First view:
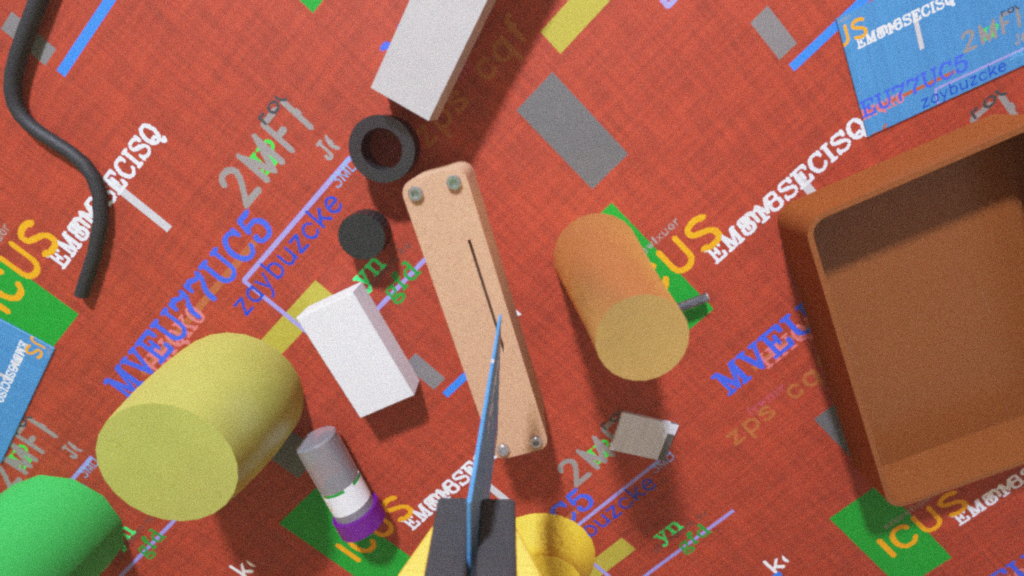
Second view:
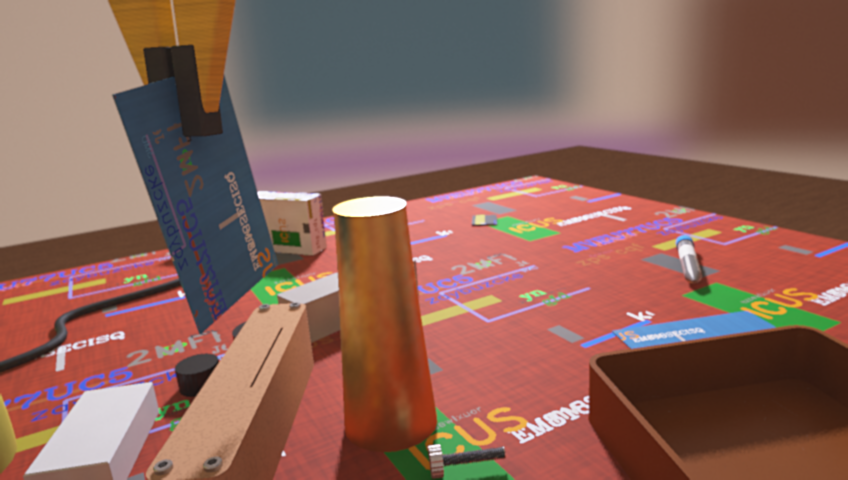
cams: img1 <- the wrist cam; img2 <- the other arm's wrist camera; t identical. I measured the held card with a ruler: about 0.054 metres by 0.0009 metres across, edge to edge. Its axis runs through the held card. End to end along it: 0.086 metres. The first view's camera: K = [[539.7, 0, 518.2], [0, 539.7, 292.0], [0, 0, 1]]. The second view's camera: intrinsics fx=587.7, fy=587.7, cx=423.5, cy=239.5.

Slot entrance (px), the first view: (487, 298)
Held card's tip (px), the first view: (498, 376)
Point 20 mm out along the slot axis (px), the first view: (485, 314)
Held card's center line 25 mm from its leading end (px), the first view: (492, 418)
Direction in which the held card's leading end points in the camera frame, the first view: [0.05, -0.44, 0.90]
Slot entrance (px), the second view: (268, 354)
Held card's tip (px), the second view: (242, 296)
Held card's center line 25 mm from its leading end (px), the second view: (224, 239)
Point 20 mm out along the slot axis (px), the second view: (261, 313)
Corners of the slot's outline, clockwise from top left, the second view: (280, 328), (282, 328), (253, 385), (249, 386)
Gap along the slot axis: 36.6 mm
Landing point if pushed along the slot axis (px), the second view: (256, 377)
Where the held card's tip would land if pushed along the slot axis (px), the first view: (501, 338)

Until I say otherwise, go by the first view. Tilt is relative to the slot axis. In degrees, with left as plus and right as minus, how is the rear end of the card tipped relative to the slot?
+2°

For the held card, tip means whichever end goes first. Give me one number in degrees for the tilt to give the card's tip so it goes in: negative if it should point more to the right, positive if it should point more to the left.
+2°

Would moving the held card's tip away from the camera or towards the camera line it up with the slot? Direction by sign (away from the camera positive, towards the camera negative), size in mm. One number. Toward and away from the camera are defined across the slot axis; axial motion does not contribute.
-18.0

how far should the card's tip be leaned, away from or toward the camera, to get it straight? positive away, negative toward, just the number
+8°

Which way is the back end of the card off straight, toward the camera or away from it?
Away from the camera, by 8°.

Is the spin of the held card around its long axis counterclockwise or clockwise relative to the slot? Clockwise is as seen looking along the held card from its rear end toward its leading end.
Clockwise

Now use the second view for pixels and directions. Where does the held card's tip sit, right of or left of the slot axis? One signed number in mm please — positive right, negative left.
-6.1

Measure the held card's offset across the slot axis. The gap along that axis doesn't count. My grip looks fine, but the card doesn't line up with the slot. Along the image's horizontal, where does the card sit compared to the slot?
To the left of it.
